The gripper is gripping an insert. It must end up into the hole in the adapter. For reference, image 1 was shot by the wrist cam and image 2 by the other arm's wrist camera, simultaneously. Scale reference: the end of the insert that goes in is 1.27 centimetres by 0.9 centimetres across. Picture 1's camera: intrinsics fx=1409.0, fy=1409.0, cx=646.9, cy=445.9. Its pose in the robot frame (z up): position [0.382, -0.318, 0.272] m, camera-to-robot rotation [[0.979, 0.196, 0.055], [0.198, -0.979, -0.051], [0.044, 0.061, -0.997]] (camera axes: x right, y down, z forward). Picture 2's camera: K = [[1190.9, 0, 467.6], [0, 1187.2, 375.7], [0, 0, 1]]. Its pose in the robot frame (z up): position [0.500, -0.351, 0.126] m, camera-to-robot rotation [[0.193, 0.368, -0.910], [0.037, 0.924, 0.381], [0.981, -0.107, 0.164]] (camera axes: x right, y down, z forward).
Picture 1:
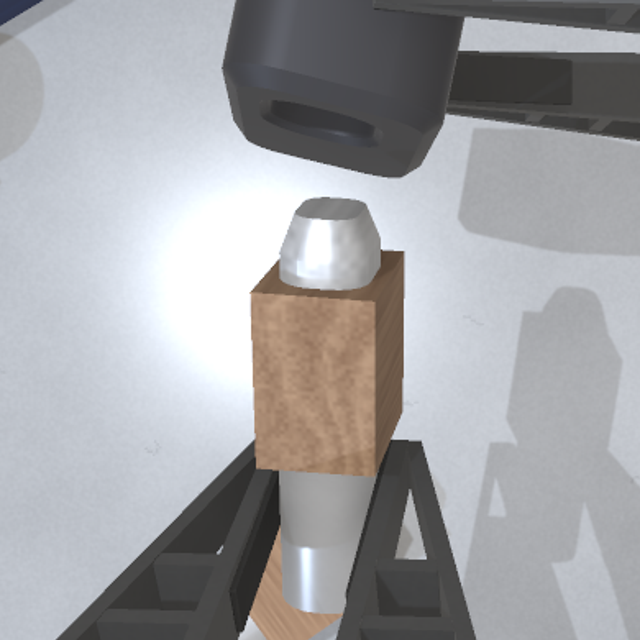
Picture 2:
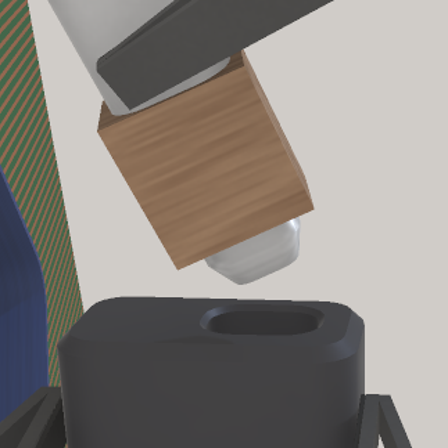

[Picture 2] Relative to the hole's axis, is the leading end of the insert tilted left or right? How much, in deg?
24° right

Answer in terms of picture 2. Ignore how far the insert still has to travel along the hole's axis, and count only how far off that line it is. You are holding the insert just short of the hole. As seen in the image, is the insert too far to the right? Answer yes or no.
Yes

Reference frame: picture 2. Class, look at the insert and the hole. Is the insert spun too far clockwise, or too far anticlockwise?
anticlockwise

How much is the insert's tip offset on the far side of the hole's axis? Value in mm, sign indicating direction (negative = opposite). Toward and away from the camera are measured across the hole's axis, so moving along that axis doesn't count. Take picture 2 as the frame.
-2.7

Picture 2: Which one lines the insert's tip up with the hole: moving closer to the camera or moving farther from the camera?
Farther

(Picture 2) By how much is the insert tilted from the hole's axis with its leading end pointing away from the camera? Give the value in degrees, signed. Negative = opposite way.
+8
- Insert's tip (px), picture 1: [330, 208]
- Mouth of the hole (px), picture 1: [321, 124]
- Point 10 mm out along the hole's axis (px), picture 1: [301, 221]
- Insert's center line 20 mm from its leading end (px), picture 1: [333, 393]
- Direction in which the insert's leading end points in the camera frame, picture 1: [0.08, -0.91, -0.40]
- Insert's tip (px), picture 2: [266, 264]
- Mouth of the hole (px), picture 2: [262, 319]
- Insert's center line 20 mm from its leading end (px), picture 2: [191, 124]
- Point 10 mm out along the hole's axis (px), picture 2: [260, 245]
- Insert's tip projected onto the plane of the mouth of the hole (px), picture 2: [268, 325]
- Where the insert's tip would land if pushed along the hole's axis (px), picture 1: [347, 129]

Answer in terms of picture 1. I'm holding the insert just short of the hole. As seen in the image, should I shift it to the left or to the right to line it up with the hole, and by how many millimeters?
To the left, 2.5 mm
